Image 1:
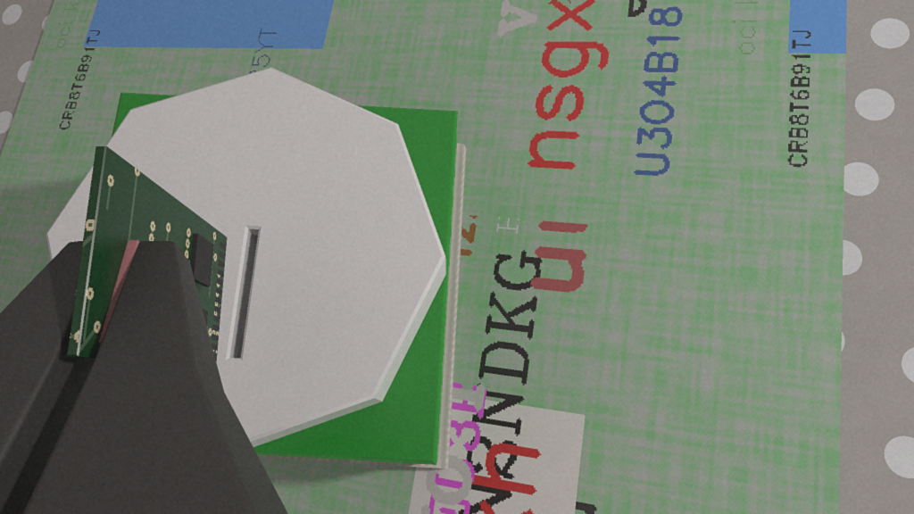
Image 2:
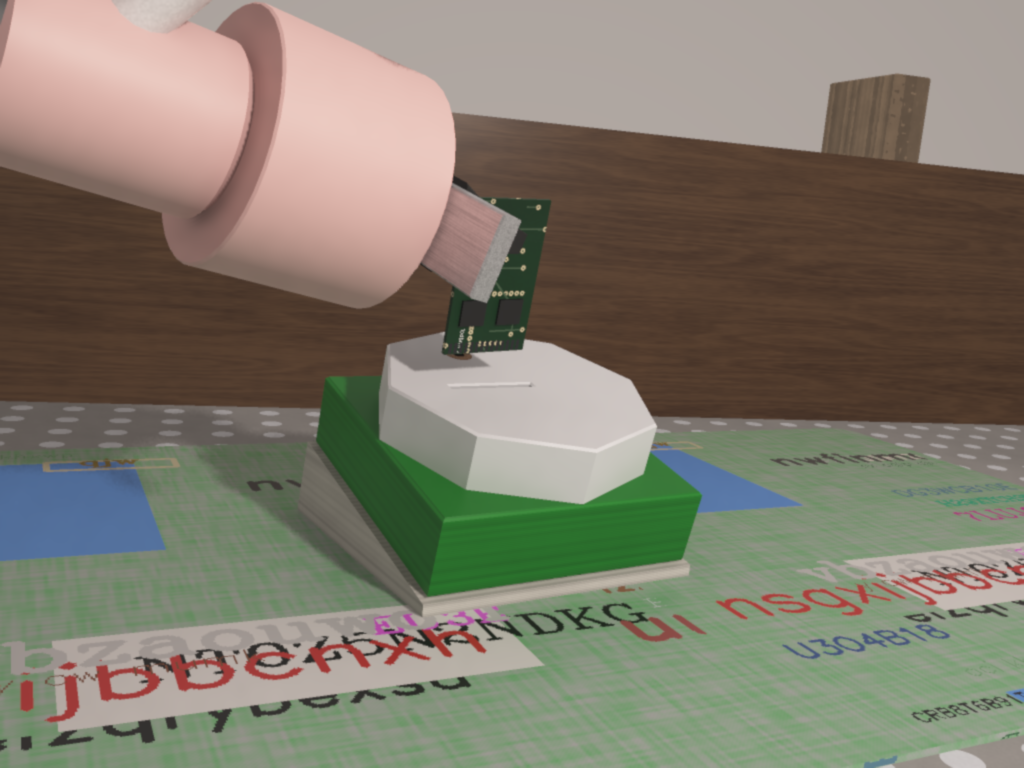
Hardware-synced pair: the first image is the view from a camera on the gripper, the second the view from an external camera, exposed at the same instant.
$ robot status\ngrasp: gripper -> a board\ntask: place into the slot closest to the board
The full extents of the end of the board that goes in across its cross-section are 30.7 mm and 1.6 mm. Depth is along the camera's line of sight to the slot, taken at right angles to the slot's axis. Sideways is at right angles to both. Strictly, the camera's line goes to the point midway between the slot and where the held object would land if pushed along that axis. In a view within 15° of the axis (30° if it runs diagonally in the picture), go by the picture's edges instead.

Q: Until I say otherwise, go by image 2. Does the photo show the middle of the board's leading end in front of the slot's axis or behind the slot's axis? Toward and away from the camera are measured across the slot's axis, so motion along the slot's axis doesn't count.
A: In front
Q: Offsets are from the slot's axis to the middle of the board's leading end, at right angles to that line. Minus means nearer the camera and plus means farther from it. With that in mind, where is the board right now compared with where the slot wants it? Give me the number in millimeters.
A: -2.0 mm
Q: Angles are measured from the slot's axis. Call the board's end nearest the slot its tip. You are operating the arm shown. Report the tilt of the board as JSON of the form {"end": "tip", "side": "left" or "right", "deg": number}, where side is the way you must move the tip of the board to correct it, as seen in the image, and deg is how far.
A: {"end": "tip", "side": "left", "deg": 2}
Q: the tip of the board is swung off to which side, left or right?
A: right
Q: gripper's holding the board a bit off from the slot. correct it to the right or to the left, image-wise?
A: to the right
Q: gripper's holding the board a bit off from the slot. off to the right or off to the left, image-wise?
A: to the left
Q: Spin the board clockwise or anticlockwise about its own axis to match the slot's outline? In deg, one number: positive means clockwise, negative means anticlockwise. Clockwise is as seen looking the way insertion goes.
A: 3
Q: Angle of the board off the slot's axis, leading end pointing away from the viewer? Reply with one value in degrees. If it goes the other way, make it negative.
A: 0
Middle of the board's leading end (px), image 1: (218, 305)
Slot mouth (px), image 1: (243, 291)
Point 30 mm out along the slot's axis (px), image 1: (196, 259)
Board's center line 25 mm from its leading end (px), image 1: (168, 283)
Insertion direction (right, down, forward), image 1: [-0.01, 0.26, 0.97]
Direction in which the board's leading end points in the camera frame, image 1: [0.00, 0.23, 0.97]
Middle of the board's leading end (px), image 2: (482, 351)
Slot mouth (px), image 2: (492, 385)
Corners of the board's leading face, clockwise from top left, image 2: (441, 353), (519, 348), (522, 350), (443, 355)
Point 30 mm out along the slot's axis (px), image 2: (510, 301)
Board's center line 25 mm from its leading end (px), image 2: (495, 279)
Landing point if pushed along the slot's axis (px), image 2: (476, 384)
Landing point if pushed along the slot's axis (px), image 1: (235, 314)
